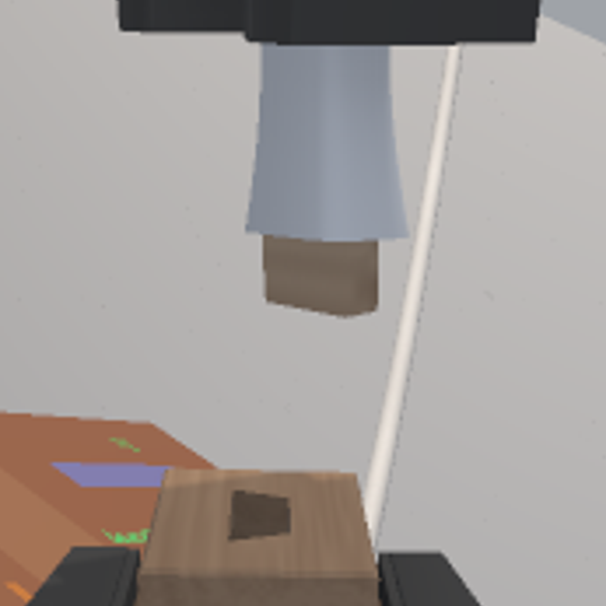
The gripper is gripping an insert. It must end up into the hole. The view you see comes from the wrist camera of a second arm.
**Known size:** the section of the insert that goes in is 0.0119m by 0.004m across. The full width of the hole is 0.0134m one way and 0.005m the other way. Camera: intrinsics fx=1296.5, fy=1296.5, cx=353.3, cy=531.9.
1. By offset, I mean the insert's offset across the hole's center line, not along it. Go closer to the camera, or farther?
Farther.
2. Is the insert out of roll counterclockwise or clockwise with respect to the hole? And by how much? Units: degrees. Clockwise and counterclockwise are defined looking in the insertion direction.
counterclockwise, 31°
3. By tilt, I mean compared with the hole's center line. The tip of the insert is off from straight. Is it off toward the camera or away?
toward
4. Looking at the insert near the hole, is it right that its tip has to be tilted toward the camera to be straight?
No
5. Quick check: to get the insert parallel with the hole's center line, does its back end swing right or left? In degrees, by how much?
right, 2°
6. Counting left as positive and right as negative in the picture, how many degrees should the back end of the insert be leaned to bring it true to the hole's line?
-2°
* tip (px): (325, 308)
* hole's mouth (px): (260, 514)
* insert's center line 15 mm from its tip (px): (324, 105)
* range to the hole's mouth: 10.8 cm
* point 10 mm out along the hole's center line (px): (262, 397)
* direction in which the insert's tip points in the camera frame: [0.00, 0.96, 0.29]
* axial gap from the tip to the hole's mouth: 17.6 mm
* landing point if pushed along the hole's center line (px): (318, 521)
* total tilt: 3°
